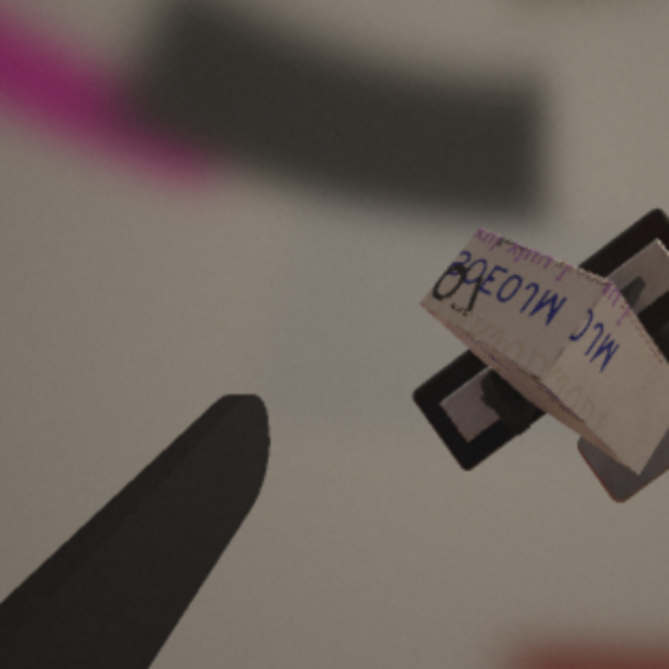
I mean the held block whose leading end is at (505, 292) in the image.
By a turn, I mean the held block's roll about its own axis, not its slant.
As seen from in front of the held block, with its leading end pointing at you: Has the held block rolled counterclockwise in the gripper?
Yes
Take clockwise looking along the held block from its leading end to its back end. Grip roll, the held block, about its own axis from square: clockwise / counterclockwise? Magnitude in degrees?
22° counterclockwise
